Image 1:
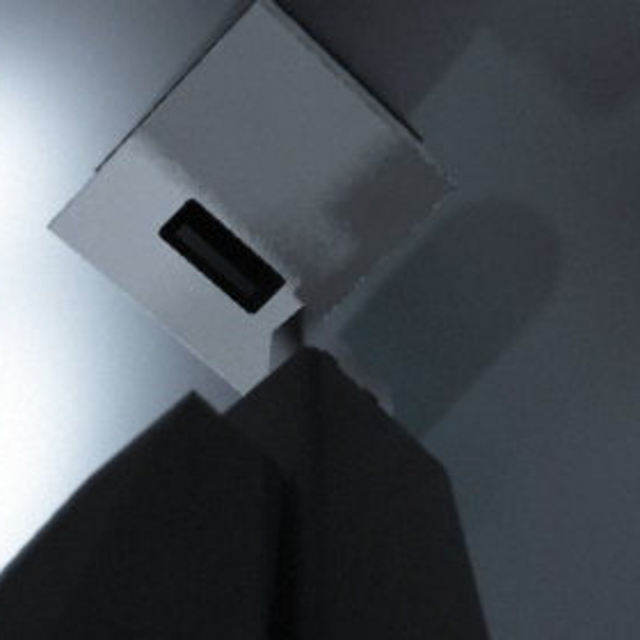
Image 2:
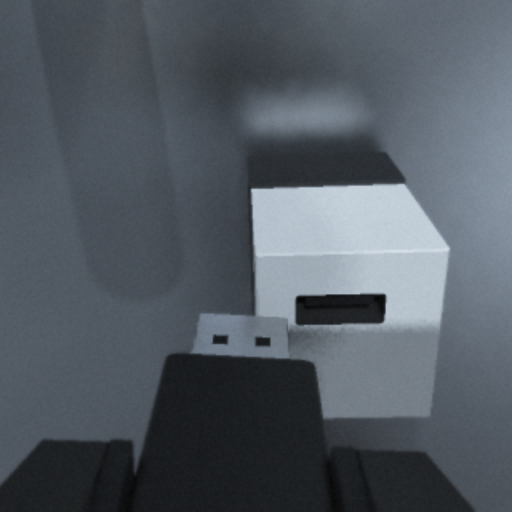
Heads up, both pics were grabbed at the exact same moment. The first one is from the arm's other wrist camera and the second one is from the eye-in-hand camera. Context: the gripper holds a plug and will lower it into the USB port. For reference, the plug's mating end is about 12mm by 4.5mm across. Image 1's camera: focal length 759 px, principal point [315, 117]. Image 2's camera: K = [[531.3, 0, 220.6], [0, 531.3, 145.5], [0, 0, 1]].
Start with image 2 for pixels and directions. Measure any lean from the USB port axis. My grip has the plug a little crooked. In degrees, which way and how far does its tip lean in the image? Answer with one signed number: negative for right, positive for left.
-2°
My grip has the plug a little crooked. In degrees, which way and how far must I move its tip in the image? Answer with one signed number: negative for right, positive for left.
2°
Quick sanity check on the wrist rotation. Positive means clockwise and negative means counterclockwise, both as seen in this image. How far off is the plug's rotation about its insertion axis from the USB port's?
3°
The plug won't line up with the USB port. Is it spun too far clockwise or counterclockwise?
It's spun 3° too far clockwise.
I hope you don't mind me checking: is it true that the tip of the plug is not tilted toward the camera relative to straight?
Yes
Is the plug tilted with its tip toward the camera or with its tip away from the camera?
It's tilted 5° with its tip away from the camera.
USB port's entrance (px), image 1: [222, 257]
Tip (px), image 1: [330, 358]
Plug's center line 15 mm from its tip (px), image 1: [336, 470]
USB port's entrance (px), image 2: [340, 309]
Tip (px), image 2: [242, 328]
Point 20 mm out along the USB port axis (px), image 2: [374, 431]
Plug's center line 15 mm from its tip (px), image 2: [238, 411]
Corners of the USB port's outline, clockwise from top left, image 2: [295, 295], [386, 293], [384, 323], [295, 325]
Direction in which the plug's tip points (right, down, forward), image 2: [0.07, -0.28, 0.96]
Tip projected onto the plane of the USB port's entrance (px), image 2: [242, 314]
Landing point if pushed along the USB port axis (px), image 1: [328, 344]
